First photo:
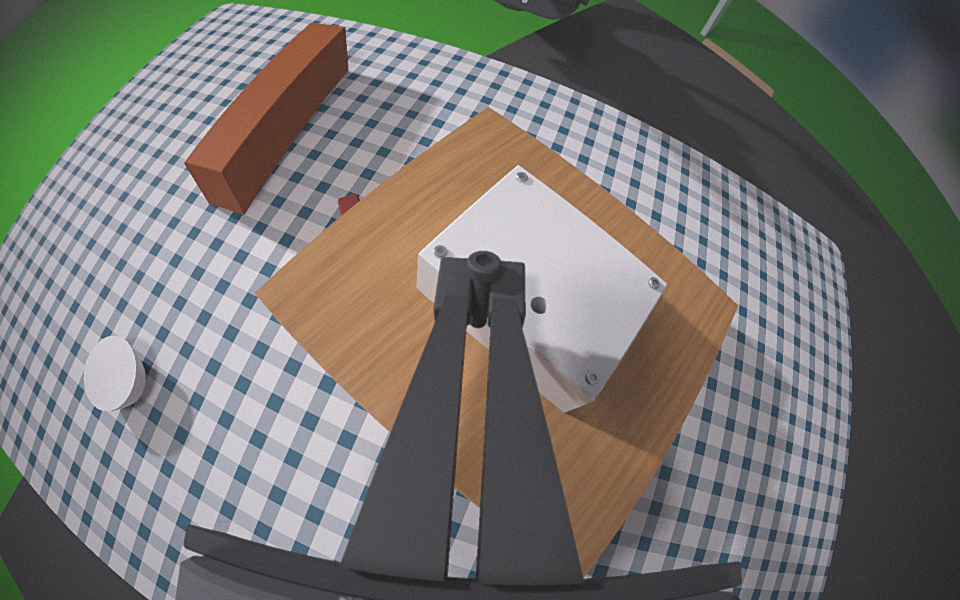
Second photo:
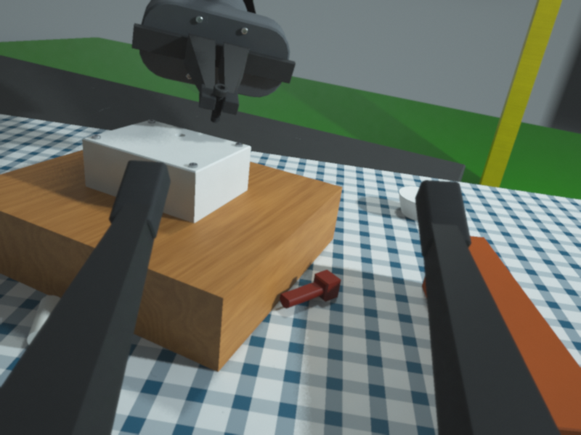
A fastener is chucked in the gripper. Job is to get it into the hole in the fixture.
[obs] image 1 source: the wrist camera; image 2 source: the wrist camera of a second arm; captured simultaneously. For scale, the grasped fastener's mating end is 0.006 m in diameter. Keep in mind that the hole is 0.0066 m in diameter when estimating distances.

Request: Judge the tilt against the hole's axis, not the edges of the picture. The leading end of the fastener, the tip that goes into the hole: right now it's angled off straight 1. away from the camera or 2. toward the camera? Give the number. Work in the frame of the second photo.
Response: 1

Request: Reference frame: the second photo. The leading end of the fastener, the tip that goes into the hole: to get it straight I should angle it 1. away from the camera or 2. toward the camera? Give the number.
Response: 2

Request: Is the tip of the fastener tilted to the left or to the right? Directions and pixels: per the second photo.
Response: The tip is tilted to the left.

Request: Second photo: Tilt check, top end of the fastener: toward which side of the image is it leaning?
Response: Right

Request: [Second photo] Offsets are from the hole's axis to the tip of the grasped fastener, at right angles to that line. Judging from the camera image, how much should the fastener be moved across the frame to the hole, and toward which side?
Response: 22 mm toward the left

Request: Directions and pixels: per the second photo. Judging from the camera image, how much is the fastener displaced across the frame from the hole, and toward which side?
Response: 22 mm toward the right

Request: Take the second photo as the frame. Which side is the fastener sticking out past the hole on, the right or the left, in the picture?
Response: right

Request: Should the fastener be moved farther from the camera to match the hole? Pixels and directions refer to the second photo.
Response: No

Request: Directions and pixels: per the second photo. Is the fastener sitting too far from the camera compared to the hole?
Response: Yes
